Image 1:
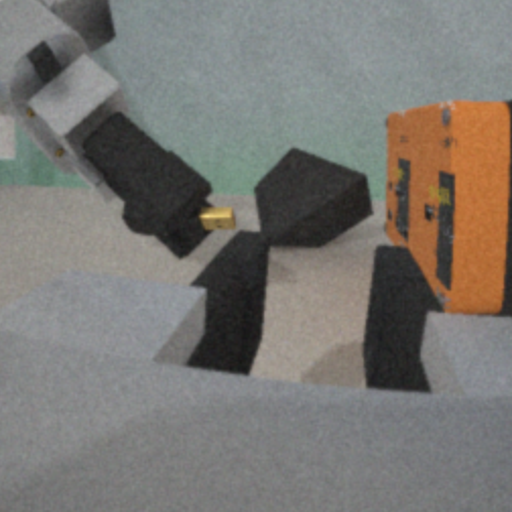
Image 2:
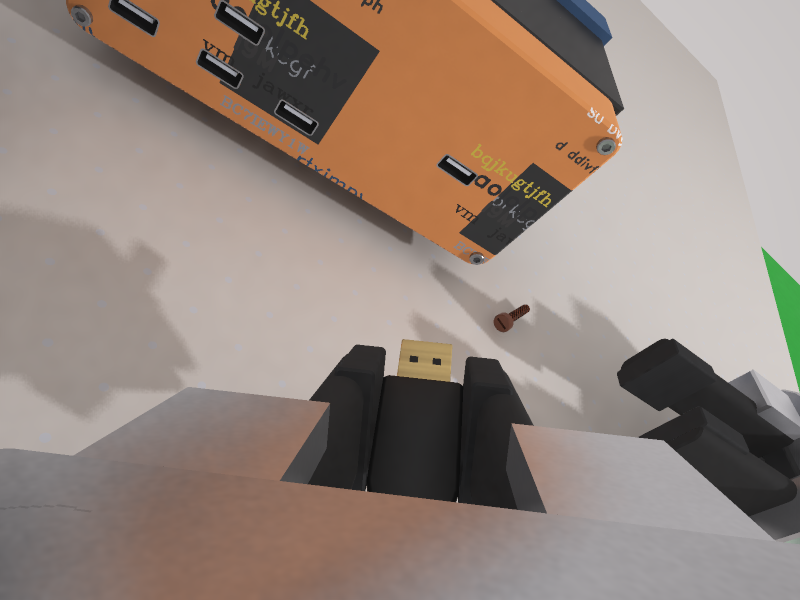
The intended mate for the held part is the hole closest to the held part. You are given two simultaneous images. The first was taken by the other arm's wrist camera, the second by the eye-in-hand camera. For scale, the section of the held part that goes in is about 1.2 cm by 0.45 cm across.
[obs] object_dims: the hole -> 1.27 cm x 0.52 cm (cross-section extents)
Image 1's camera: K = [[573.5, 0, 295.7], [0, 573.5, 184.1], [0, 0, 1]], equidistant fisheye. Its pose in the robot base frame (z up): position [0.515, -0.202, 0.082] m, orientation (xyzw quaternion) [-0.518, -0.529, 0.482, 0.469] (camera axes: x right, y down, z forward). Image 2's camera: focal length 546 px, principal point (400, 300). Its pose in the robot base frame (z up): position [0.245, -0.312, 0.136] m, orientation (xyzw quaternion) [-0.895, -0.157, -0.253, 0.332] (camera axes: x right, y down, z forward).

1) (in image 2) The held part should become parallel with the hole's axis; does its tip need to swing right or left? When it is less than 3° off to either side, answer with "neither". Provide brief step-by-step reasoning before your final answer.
Tip at (426, 346)
30 mm back along its center line: (414, 464)
If it were straight, that would be at (414, 464)
The difference has a component of 0.0 px right
At about 4.96 px/mm, that's 0.0 / 4.96 = 0.0 mm
Its tail end leans asin(0.0 / 30) = 0° that way
So: neither
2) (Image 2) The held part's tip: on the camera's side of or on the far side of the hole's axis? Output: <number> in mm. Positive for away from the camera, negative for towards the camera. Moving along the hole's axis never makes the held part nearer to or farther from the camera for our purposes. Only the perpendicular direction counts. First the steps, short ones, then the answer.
Image 2: tip at (426, 346), hole at (457, 170)
Image 1: tip at (233, 218), hole at (428, 212)
Let g be the gap along the axis, d the offset away from image 2's camera, and s the offset to the right in image 2
s ≈ -4.2 mm
In image 2 it looks 41.2 mm out along the axis: 0.56 g + 0.83 d + 0.02 s = 41.2
In image 1 it looks 72.7 mm out along the axis: 0.98 g - 0.09 d - 0.19 s = 72.7
Solving: g = 73.4 mm, d = 0.2 mm
So: 0.2
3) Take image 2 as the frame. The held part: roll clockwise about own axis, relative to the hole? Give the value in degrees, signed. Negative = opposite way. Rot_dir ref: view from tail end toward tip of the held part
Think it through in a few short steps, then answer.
Across its tip, its midline runs from (401, 344) to (451, 349)
Matched to the hole, that would run from (406, 336) to (446, 357)
So it's rolled about 33° counterclockwise
So: -33
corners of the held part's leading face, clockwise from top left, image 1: (232, 206), (235, 219), (235, 230), (231, 217)
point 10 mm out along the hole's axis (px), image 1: (402, 212)
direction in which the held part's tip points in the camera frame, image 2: [0.11, -0.73, 0.67]
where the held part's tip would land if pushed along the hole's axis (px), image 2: (444, 170)
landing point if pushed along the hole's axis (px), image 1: (426, 218)
